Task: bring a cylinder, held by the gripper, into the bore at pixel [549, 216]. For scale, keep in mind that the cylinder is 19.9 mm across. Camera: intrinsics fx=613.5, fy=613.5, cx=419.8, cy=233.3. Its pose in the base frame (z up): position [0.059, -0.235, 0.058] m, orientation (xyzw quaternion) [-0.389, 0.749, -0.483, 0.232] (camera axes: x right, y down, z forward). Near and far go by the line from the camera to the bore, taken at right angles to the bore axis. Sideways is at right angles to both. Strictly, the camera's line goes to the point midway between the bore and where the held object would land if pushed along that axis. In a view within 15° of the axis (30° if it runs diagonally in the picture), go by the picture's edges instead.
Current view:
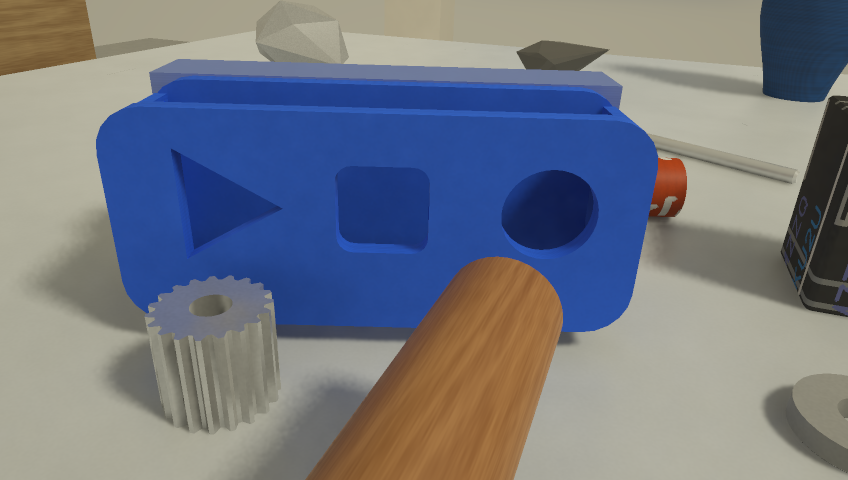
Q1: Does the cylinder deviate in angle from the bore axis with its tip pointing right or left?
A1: Right
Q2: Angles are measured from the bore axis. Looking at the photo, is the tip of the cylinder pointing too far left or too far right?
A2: It's pointing too far right.
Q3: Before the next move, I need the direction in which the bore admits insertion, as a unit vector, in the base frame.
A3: [0.81, -0.59, 0.00]
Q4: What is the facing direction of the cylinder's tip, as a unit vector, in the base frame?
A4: [0.54, -0.84, -0.03]
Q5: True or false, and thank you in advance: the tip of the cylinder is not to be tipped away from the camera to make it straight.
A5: True
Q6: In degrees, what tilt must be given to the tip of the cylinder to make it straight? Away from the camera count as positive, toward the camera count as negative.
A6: -10°
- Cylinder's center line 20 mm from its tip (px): (471, 371)
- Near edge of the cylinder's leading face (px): (492, 263)
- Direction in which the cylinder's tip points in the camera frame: [0.36, -0.36, 0.86]
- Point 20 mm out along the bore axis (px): (570, 259)
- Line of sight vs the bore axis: 26°
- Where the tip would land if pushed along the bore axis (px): (488, 231)
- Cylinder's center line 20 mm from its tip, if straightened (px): (522, 381)
